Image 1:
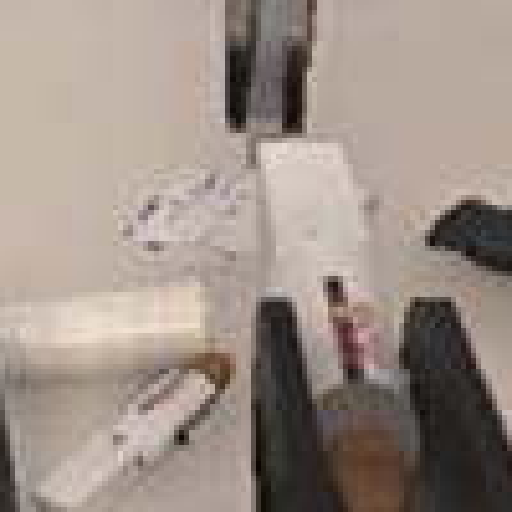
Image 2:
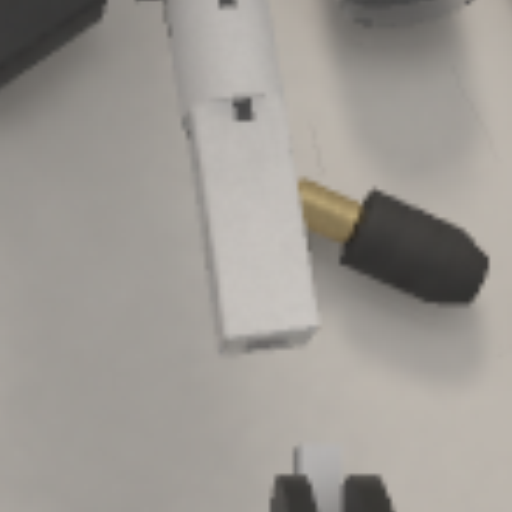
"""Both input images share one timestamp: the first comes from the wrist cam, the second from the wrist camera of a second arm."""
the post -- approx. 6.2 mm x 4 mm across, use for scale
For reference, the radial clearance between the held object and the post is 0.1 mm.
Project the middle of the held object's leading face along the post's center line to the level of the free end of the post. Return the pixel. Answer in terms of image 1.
x=302, y=149
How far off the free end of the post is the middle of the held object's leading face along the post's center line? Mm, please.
10.4 mm
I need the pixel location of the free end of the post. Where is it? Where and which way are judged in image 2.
x=316, y=448
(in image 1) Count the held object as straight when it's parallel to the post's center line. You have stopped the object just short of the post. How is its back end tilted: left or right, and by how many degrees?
Right, 7.3°
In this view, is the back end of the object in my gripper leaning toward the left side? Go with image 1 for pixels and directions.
No
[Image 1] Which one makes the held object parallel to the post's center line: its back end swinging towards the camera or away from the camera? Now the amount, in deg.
away, 1.8°
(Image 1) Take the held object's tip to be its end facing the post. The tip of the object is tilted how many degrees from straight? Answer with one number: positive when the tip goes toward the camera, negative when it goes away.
-1.8°
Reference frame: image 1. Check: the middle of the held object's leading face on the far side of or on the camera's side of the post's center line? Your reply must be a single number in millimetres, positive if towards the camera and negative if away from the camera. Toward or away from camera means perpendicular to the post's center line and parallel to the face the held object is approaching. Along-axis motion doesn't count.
-0.2
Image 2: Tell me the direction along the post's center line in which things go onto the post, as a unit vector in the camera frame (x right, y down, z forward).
[0.00, 0.99, -0.16]
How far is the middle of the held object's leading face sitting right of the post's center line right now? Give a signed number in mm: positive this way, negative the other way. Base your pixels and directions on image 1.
4.6
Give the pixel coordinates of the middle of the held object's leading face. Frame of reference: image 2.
x=267, y=343
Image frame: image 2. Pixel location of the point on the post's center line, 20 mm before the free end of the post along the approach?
x=312, y=247
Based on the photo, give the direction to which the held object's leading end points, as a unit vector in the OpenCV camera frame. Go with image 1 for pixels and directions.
[-0.01, -0.43, 0.90]
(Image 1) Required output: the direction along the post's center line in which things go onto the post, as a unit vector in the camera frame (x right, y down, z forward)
[0.12, -0.45, 0.88]
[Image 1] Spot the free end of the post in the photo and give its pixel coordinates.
x=262, y=144
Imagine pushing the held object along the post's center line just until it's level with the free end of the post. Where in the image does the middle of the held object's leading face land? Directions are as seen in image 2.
x=269, y=449
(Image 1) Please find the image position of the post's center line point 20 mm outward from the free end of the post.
x=252, y=226
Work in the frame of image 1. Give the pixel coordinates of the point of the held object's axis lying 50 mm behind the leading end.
x=355, y=451
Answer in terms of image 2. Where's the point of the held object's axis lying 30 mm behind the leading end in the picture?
x=224, y=55
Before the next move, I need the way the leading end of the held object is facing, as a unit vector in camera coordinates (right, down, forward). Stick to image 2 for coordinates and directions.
[0.13, 0.98, -0.14]
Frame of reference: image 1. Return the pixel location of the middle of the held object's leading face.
x=299, y=190
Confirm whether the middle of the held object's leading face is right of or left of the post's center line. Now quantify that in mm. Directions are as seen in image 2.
left, 4.6 mm
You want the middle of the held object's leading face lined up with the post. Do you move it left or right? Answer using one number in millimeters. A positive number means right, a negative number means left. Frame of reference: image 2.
4.6
